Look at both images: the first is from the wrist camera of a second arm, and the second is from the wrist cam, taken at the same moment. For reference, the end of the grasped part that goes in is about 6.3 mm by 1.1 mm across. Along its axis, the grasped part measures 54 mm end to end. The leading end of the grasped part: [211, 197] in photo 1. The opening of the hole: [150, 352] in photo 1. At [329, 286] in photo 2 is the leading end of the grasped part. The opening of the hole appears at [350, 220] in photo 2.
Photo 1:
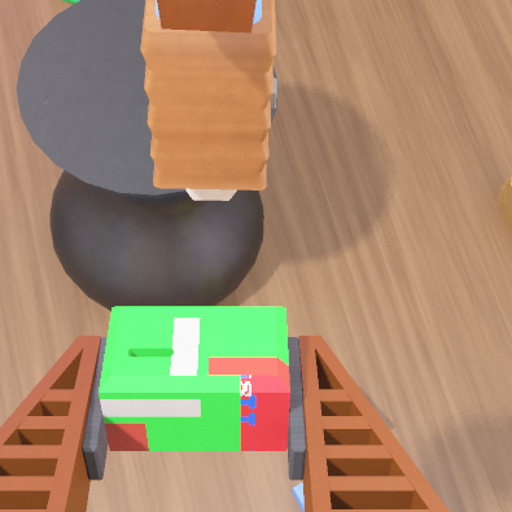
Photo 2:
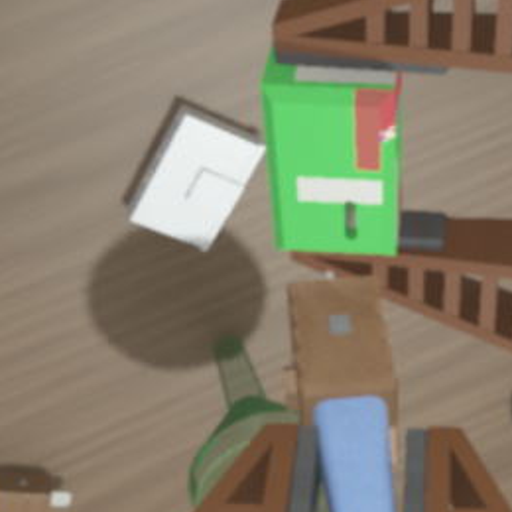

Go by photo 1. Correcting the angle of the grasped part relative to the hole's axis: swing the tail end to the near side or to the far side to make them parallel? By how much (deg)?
far side, 12°

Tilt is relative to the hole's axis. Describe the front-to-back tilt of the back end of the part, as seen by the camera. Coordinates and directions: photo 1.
Leaning toward the camera

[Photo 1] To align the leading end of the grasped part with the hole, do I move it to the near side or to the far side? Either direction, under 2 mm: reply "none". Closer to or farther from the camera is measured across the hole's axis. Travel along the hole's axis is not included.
none

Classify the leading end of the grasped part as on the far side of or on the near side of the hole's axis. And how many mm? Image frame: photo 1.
near side, 1.5 mm

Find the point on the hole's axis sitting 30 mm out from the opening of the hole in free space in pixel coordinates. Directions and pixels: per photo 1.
[130, 185]

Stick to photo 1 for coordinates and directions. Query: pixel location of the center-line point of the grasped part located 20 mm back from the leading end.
[210, 65]

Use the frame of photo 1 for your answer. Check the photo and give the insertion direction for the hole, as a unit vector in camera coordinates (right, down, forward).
[0.00, 0.68, 0.74]

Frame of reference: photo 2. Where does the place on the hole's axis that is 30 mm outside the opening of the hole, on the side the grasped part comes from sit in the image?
[328, 351]

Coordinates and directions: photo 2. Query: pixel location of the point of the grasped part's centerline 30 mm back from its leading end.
[353, 445]

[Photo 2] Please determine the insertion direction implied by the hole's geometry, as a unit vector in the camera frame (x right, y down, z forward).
[0.06, -0.73, 0.68]

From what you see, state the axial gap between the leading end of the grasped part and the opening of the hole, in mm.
28.5 mm

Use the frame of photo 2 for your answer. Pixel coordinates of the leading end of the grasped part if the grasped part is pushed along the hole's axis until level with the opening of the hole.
[351, 163]

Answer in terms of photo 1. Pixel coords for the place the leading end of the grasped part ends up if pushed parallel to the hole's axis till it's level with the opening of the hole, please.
[216, 354]

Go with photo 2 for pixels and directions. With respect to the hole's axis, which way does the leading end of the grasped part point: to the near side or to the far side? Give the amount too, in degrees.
far side, 4°

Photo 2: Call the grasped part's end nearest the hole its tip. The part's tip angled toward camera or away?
away

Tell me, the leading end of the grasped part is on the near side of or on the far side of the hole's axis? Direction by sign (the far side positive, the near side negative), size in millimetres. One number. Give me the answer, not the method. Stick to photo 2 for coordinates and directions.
-10.0

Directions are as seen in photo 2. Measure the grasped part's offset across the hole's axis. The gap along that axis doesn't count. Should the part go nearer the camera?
No
